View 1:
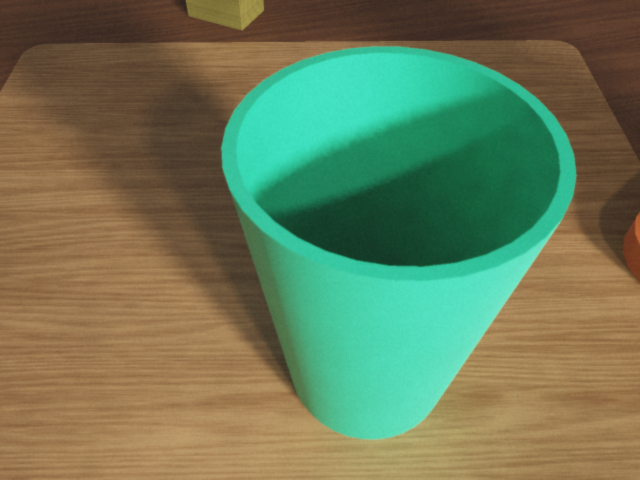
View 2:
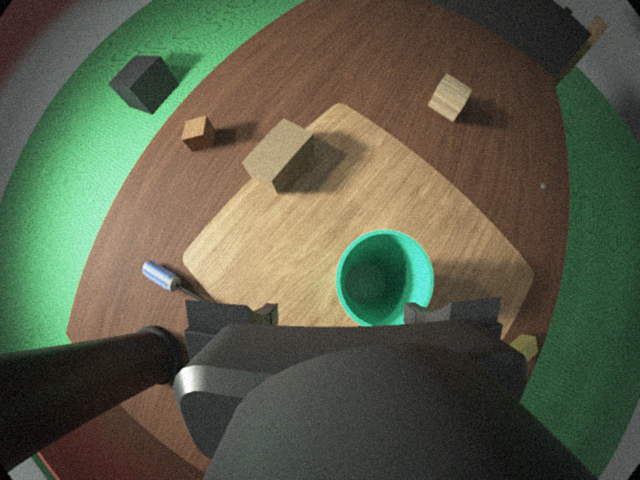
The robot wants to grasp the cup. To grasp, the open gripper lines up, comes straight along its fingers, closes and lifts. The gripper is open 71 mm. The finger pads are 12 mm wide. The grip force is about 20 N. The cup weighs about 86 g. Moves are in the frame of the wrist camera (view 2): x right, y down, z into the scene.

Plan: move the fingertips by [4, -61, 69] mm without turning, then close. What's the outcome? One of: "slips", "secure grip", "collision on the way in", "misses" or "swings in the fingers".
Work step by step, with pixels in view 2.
Open fingertips: [296, 215] and [381, 216]
Their height above the table: 115 mm
Way in: clear.
Between the pads: nothing. They close 6 mm to the side of it.
Answer: misses
